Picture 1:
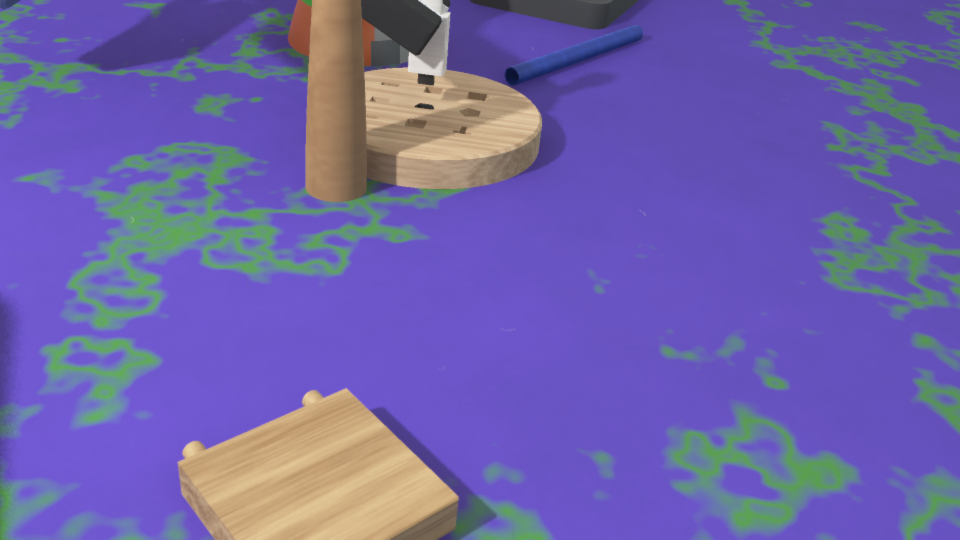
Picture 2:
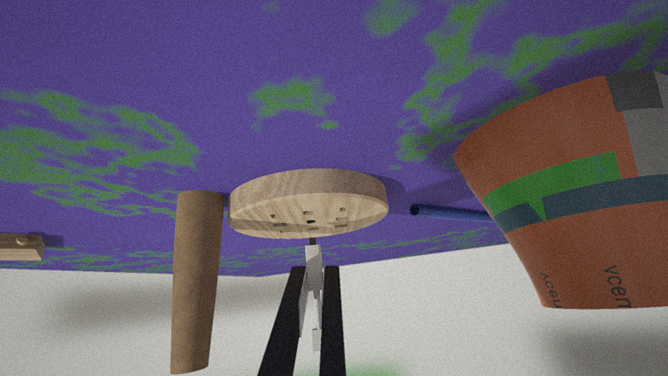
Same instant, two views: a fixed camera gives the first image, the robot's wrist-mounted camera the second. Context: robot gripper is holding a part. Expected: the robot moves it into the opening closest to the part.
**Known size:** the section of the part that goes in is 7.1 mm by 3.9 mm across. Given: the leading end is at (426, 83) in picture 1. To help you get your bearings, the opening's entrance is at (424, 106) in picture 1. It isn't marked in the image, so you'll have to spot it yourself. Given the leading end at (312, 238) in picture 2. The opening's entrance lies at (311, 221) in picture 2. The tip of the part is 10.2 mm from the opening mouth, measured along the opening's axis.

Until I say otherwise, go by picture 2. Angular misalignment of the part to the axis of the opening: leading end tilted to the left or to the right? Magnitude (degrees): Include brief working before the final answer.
Leading end at (312, 238)
50 mm back along its center line: (319, 330)
If it were straight, that would be at (319, 330)
The difference has a component of 0.2 px to the right
At about 1.87 px/mm, that's 0.2 / 1.87 = 0.1 mm
Its back end leans asin(0.1 / 50) = 0° that way
Final answer: 0°
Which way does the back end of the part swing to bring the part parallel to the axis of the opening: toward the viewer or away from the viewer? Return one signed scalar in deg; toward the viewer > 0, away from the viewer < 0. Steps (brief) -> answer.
If it were straight, the part would be seen about 79° from end-on
It's seen about 79° from end-on
Its back end leans 79 - 79 = 0°
Final answer: 0
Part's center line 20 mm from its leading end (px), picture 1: (429, 36)
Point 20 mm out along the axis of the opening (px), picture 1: (427, 60)
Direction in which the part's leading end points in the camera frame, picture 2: [-0.10, -0.93, 0.34]
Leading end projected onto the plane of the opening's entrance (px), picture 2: (311, 221)
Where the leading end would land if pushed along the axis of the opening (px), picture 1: (425, 106)
